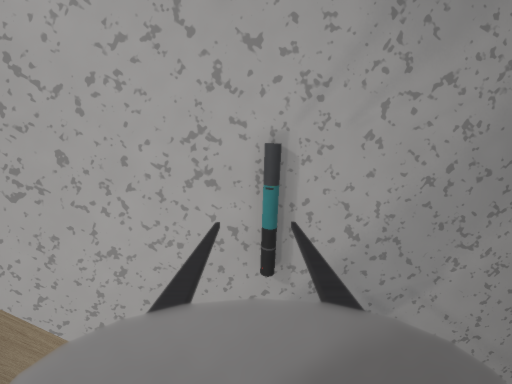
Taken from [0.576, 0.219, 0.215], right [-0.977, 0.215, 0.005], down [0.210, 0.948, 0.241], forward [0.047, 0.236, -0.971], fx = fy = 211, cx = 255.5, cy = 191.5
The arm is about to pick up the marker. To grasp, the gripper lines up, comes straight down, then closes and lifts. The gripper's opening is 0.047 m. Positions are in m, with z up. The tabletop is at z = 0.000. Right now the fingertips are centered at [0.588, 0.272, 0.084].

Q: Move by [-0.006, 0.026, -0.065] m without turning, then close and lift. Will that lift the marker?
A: No

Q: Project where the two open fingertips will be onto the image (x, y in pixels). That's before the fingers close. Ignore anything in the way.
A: [243, 221] and [290, 221]

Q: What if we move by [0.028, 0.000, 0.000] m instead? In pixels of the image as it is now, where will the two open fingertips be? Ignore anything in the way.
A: [179, 232] and [250, 232]

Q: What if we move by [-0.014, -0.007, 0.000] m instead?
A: [238, 210] and [310, 210]

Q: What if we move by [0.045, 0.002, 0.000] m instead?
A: [156, 240] and [226, 240]

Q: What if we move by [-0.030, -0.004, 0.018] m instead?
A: [263, 220] and [345, 219]
